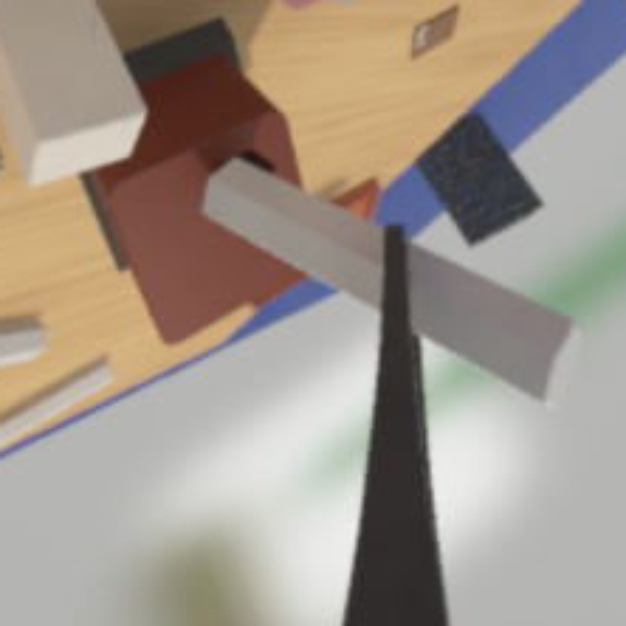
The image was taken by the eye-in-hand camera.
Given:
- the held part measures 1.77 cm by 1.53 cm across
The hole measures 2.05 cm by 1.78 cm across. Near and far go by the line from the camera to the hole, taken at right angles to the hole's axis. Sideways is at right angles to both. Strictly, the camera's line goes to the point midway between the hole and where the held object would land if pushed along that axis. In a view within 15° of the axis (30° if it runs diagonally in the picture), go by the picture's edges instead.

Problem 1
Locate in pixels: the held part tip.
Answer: (226, 189)
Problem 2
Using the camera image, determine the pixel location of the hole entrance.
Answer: (241, 183)
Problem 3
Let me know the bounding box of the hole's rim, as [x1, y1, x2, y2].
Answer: [207, 150, 274, 215]
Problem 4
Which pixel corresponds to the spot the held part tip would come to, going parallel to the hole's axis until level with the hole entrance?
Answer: (218, 179)
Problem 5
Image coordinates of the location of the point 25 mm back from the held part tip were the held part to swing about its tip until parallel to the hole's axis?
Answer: (266, 245)
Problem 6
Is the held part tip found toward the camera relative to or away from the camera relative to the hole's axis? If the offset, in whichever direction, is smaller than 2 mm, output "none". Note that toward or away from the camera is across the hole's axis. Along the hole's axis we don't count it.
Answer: Toward
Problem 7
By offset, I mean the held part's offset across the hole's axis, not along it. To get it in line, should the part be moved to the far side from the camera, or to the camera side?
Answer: To the far side from the camera, 5.7 mm.
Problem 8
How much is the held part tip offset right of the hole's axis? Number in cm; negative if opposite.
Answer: -0.41
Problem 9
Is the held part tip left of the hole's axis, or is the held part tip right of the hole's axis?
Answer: Left
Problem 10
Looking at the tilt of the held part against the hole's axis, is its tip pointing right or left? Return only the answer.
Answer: Left
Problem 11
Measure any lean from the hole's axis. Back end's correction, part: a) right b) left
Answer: b
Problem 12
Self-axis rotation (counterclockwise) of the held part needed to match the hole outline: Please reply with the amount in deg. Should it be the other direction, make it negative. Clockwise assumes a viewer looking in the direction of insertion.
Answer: 1
